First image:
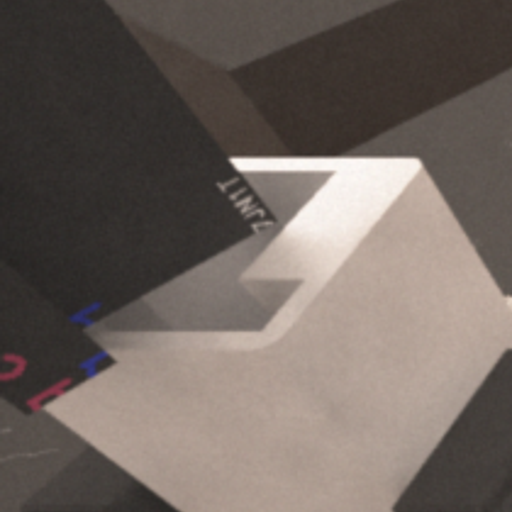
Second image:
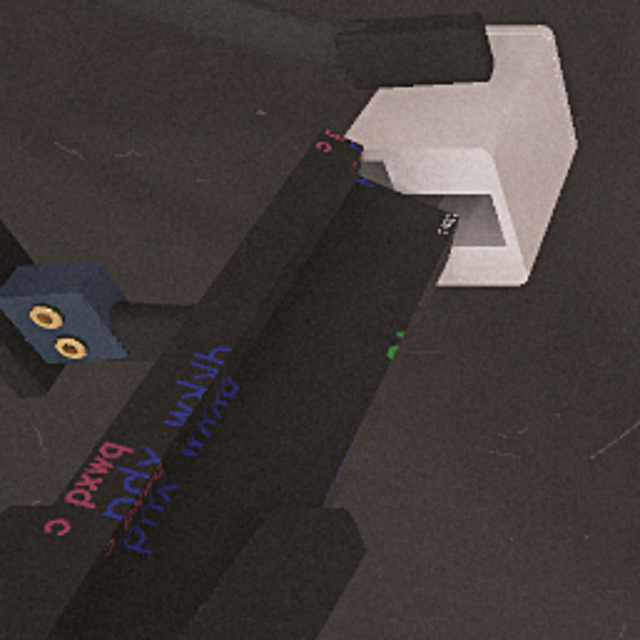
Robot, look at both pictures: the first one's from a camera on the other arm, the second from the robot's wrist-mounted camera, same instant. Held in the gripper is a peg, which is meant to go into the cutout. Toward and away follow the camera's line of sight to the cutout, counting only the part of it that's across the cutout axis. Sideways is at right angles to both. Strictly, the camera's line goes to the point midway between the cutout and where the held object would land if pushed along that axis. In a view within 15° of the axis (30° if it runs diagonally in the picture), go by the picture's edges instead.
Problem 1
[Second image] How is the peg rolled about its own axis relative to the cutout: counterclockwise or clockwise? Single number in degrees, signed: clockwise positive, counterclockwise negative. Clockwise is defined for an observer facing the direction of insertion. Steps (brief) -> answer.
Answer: Across its tip, its midline runs from [317, 183] to [454, 238]
Matched to the cutout, that would run from [323, 211] to [451, 212]
So it's rolled about 29° clockwise
Final answer: 29
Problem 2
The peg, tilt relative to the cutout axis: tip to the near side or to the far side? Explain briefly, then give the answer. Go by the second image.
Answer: Tip at [387, 211]
50 mm back along its center line: [261, 434]
If it were straight, that would be at [260, 424]
The difference has a component of 9.3 px to the far side
At about 4.61 px/mm, that's 9.3 / 4.61 = 2.0 mm
Its rear end leans asin(2.0 / 50) = 2° that way, so its tip points to the near side
Final answer: Near side
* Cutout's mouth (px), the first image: [215, 242]
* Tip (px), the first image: [112, 273]
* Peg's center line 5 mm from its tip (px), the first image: [66, 228]
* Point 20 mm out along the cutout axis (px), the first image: [35, 41]
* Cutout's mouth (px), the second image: [435, 221]
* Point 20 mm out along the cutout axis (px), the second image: [397, 292]
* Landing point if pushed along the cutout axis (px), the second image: [391, 204]
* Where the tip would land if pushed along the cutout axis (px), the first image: [131, 291]
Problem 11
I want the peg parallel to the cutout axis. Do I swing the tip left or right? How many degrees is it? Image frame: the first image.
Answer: Right, 1°
